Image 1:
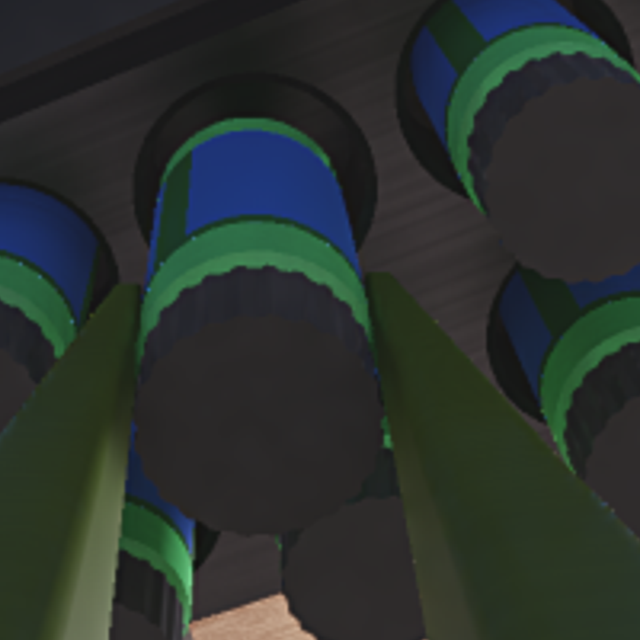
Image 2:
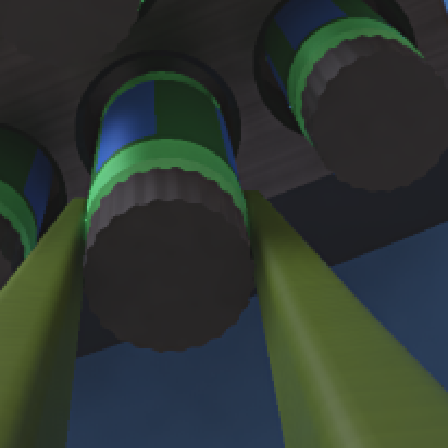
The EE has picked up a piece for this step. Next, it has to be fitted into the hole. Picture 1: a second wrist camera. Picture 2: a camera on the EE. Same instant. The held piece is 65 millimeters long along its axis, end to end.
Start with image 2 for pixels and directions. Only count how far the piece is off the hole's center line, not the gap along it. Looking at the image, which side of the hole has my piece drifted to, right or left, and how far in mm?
Right, 0.8 mm
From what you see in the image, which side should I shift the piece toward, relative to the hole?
The left
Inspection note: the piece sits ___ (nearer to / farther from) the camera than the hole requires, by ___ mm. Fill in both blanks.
Nearer to, 0.8 mm
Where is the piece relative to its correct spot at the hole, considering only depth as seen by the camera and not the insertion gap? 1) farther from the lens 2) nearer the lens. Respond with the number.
2
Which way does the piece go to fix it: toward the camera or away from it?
Away from the camera, 0.8 mm.
